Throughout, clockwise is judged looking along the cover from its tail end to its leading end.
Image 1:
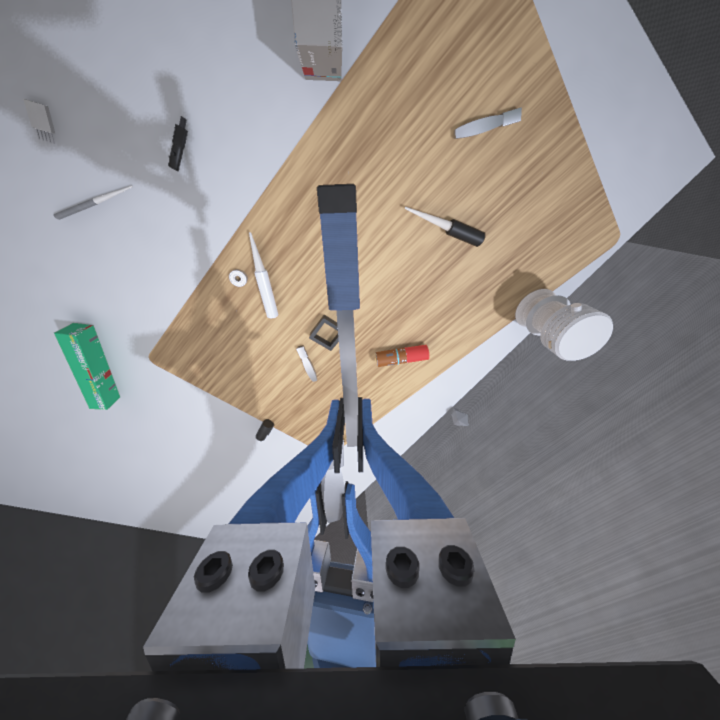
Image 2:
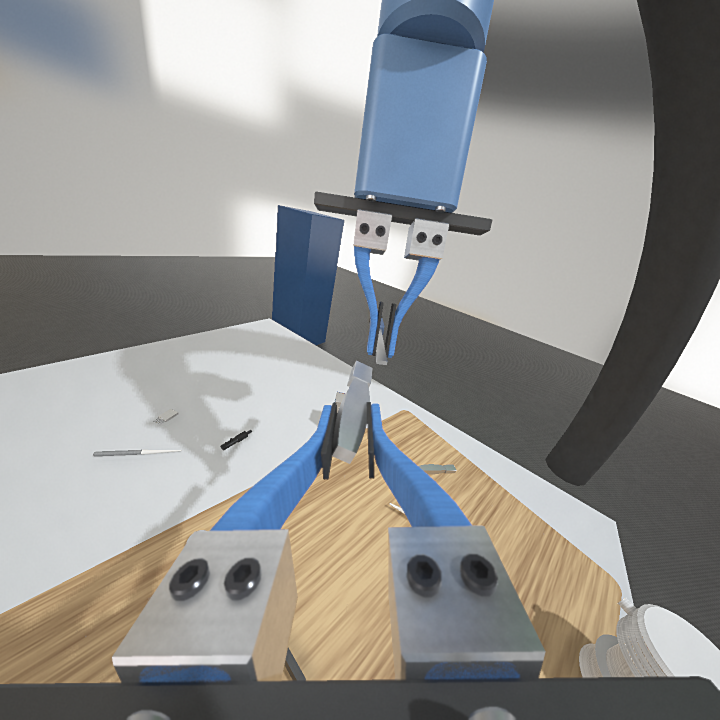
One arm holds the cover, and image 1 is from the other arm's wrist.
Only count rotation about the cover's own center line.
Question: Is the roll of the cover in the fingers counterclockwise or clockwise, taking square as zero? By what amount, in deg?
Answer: Clockwise, 27 degrees
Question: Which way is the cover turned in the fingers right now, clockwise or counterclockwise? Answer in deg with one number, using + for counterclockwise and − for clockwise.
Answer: -27
